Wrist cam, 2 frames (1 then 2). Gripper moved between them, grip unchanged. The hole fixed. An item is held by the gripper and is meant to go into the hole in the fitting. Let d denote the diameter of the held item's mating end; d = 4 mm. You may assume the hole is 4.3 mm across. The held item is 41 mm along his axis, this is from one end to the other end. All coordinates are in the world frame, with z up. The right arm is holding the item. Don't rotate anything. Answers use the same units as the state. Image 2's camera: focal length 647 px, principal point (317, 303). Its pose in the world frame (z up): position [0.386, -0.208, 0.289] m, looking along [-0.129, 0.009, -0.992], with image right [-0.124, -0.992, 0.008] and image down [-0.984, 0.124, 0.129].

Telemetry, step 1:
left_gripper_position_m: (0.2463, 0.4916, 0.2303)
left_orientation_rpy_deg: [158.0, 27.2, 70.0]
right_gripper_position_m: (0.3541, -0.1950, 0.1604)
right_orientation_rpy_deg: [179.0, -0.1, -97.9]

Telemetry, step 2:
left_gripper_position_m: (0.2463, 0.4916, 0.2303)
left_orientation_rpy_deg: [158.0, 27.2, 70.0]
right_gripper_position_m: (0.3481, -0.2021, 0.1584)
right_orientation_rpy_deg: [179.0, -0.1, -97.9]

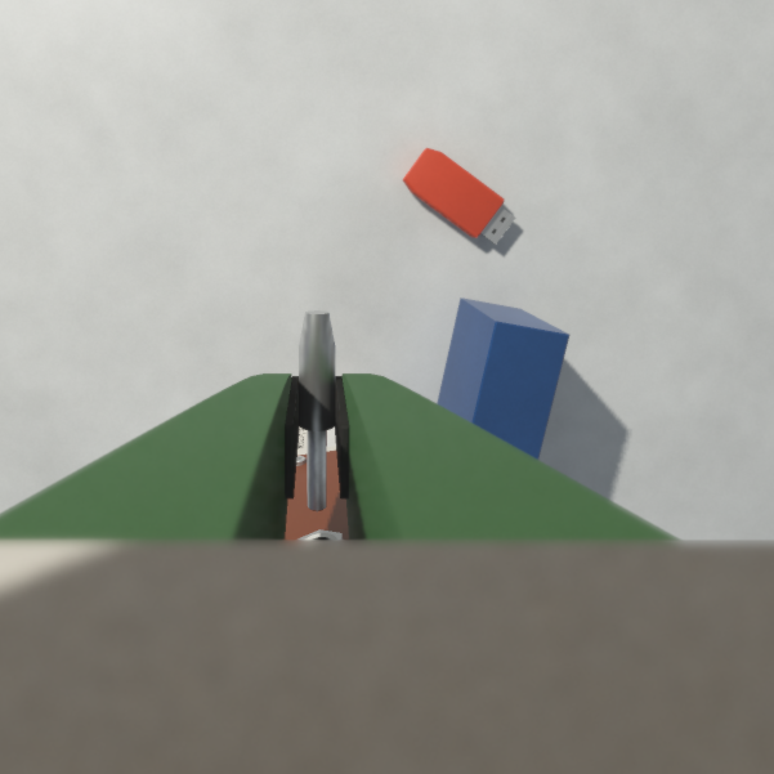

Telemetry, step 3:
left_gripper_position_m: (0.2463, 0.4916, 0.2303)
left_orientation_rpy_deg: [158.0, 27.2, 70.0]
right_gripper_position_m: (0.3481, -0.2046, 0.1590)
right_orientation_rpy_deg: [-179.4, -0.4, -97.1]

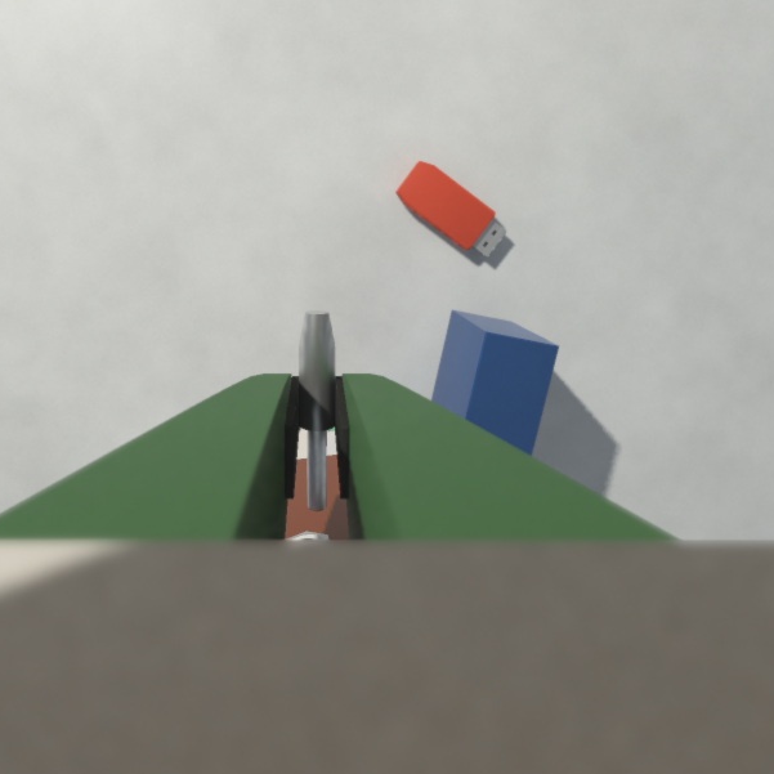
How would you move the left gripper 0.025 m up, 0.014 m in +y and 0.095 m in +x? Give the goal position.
(0.3413, 0.5056, 0.2553)
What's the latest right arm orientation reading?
[-179.4, -0.4, -97.1]
